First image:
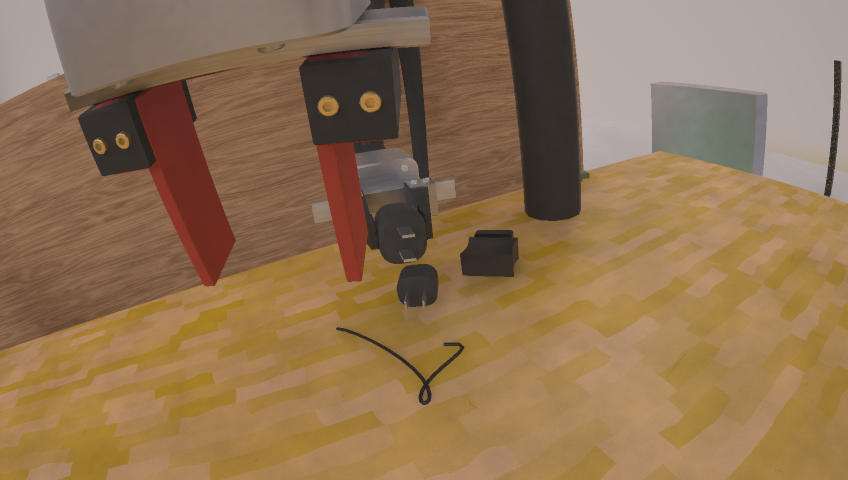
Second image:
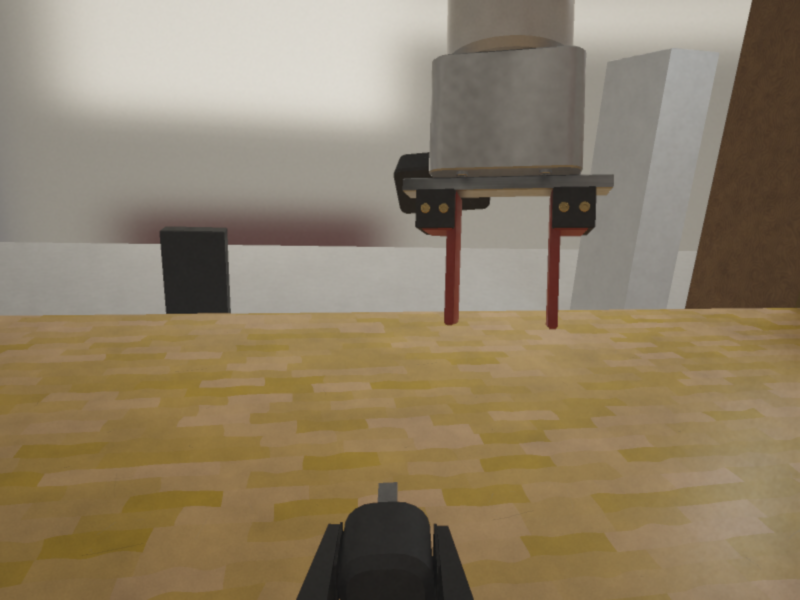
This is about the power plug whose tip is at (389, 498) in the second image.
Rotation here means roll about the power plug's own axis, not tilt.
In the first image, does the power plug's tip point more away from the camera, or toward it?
Toward
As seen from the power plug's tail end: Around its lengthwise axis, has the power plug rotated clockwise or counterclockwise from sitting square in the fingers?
Counterclockwise
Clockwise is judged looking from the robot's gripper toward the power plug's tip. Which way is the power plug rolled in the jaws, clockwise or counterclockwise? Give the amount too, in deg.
Counterclockwise, 4°
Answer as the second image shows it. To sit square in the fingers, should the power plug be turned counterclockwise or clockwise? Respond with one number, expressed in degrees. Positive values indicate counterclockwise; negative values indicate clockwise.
-4
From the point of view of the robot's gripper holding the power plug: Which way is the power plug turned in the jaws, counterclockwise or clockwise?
Counterclockwise
